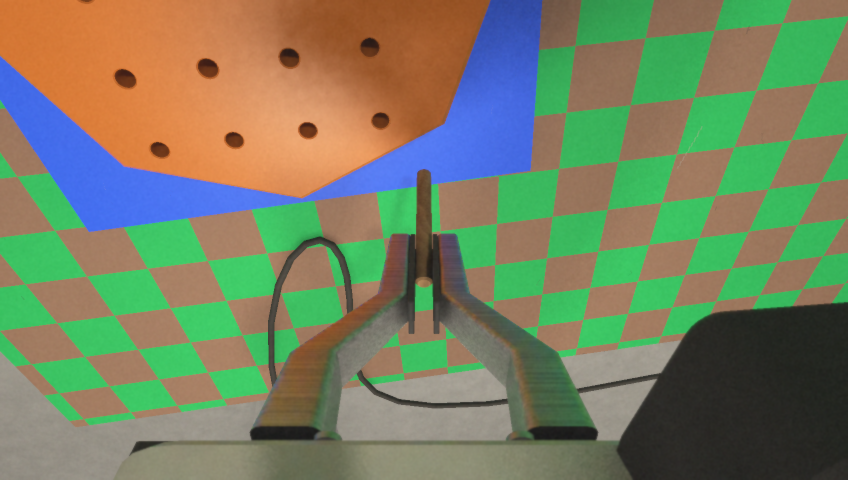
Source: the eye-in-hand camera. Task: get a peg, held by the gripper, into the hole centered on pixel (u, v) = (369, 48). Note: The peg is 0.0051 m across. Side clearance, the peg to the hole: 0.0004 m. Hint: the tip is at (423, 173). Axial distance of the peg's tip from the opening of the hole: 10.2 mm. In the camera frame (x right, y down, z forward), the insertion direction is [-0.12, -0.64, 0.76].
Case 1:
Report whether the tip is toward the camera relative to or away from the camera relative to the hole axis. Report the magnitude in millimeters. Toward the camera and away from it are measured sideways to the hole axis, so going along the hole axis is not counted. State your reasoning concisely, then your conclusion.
Tip at (423, 173), hole at (369, 48)
Gap along the axis ≈ 10.2 mm
Pushed straight in, it lands at (420, 158)
Its miss has a component of 116.8 px away from the camera
Scale that way ≈ 2.73 px/mm
Offset = 116.8 / 2.73 = 42.8 mm
Answer: 42.8 mm away

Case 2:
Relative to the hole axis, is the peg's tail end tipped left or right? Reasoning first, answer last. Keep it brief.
Tip at (423, 173)
30 mm back along its center line: (423, 237)
If it were straight, that would be at (436, 226)
The difference has a component of 13.9 px left
At about 3.21 px/mm, that's 13.9 / 3.21 = 4.3 mm
Its tail end leans asin(4.3 / 30) = 8° that way, so its tip points right
Answer: left

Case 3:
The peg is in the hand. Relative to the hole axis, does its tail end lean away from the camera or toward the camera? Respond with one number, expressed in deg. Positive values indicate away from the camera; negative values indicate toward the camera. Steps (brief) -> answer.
Tip at (423, 173)
30 mm back along its center line: (423, 237)
If it were straight, that would be at (436, 226)
The difference has a component of 10.4 px away from the camera
At about 2.46 px/mm, that's 10.4 / 2.46 = 4.2 mm
Its tail end leans asin(4.2 / 30) = 8° that way, so its tip points toward the camera
Answer: 8

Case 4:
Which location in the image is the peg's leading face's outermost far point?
(424, 177)

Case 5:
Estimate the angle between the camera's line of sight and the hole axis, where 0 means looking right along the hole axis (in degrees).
20

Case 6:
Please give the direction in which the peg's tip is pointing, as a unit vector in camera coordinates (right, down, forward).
[0.00, -0.76, 0.65]

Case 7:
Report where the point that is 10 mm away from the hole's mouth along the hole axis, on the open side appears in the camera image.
(371, 60)
